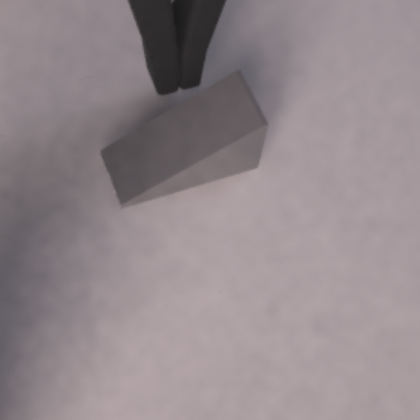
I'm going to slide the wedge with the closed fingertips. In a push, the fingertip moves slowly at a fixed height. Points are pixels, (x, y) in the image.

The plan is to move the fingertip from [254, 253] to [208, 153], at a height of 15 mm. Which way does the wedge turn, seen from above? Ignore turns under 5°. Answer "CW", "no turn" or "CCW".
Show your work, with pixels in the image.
In the image, it goes mostly up.
The center of mass is at [198, 141]. Projected to the push's height, it's at [199, 135].
The push's line passes through the center of mass.
Pushing up, through the center of mass, slides it with almost no turn.
Answer: no turn
